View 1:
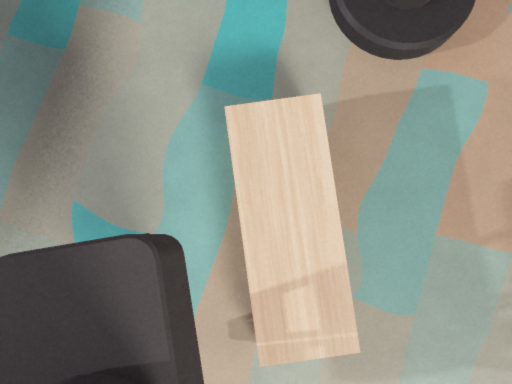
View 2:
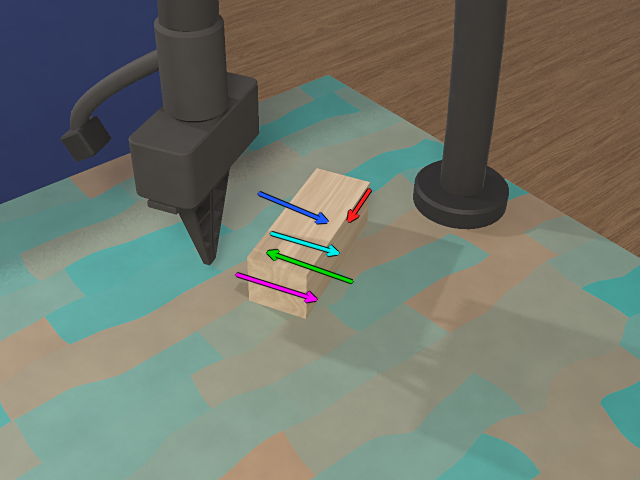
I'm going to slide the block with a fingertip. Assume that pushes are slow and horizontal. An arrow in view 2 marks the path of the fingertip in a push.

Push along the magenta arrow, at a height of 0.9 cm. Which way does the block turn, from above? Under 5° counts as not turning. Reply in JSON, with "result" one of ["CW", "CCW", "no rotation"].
{"result": "CCW"}

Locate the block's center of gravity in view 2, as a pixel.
(311, 239)
